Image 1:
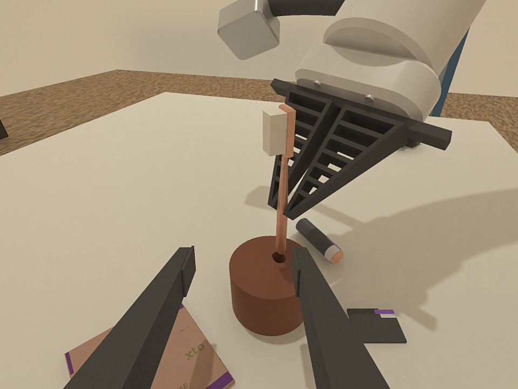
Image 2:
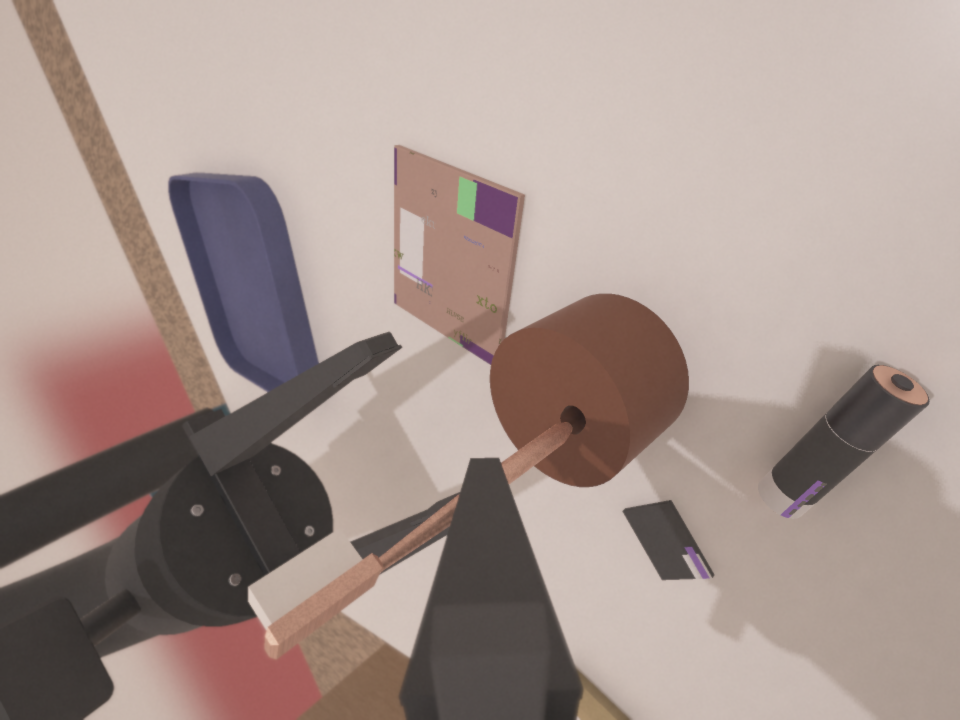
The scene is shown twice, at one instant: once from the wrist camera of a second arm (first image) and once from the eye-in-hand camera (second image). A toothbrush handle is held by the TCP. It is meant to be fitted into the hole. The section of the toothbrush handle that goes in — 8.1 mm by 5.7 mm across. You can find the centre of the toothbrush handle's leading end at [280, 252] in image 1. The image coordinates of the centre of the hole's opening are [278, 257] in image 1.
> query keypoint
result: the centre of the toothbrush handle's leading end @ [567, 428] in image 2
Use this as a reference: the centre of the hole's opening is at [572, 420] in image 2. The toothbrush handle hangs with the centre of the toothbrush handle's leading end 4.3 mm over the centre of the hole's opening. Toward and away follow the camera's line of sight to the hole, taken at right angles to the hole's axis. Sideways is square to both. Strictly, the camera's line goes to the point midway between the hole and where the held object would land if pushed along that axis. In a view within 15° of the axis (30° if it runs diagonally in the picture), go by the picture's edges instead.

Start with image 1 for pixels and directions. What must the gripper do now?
It's lined up and straight, so slide it straight in.
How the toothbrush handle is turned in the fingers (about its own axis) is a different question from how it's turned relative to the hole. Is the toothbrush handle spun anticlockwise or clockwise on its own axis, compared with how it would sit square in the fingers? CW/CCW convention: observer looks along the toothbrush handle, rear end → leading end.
Clockwise
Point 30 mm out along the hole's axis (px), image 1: [280, 222]
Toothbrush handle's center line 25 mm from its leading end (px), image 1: [281, 222]
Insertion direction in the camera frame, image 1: [0.00, 0.84, 0.54]
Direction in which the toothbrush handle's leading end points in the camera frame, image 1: [0.01, 0.84, 0.54]
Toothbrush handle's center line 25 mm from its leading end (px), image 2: [513, 467]
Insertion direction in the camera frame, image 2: [0.69, -0.36, 0.63]
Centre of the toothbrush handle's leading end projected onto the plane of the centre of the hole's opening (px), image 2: [575, 422]
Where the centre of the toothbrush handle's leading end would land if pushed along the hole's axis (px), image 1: [280, 256]
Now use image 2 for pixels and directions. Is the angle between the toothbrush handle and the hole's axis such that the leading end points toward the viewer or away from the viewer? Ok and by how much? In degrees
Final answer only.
0.1° toward
